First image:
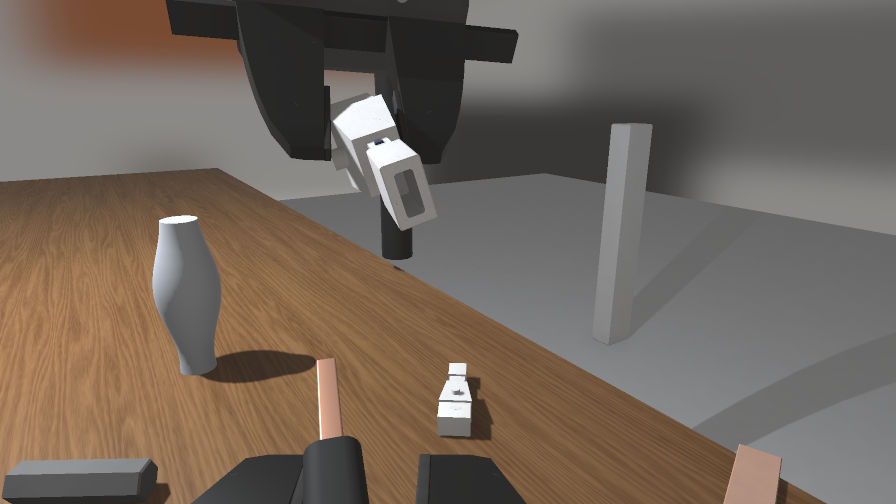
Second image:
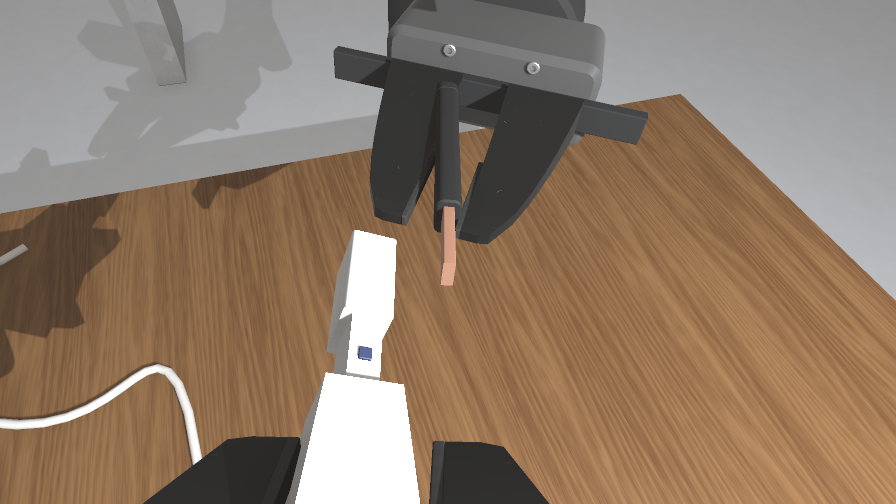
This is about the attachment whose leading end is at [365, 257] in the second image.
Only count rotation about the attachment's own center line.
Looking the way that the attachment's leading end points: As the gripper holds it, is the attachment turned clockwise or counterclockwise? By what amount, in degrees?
Clockwise, 20.8°
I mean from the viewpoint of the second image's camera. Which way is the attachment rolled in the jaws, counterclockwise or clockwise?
Clockwise
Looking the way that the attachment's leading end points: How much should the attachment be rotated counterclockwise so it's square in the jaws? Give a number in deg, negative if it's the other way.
+20.8
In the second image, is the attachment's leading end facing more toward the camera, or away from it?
Away
